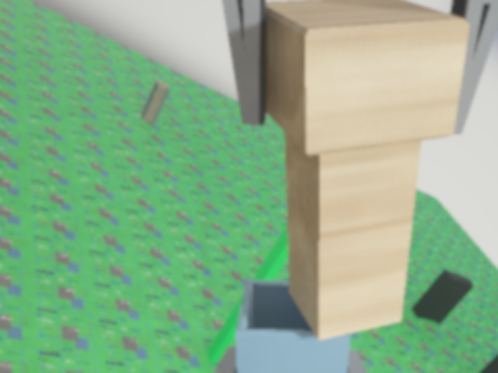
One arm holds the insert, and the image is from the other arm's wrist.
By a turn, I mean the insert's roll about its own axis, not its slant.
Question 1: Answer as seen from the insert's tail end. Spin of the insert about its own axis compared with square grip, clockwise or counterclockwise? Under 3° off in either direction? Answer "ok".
Counterclockwise

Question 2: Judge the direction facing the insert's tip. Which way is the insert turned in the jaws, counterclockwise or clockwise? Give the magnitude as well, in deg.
Clockwise, 20.0°

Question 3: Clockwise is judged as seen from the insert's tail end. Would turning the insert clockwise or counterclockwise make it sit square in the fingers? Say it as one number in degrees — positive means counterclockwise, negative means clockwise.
-20.0

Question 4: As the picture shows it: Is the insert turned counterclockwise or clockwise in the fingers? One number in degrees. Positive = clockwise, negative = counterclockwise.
-20.0
